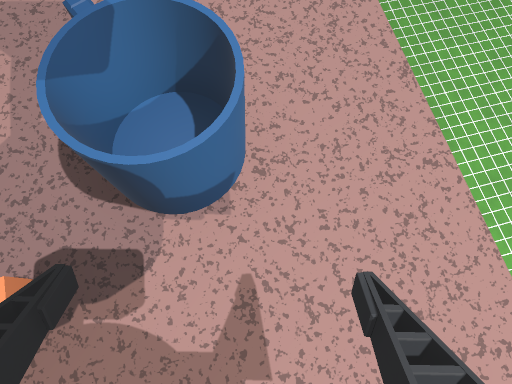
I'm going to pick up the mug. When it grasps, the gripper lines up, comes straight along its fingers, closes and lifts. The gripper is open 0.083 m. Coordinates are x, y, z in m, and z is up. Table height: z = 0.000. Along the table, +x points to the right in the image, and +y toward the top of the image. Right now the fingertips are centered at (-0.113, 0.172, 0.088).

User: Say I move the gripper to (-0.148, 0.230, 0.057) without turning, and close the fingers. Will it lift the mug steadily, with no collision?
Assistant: No

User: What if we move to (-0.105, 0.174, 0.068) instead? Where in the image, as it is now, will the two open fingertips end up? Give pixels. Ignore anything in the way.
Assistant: (126, 274) and (356, 280)

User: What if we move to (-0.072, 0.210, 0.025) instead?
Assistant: (229, 209) and (389, 213)

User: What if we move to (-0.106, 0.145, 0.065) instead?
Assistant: (117, 362) and (361, 367)

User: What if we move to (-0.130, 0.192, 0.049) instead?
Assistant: (88, 234) and (282, 239)

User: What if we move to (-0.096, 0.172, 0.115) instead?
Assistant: (94, 266) and (461, 275)

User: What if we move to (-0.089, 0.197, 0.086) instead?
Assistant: (166, 197) and (416, 204)

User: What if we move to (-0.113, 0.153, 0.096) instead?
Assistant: (49, 349) and (368, 356)
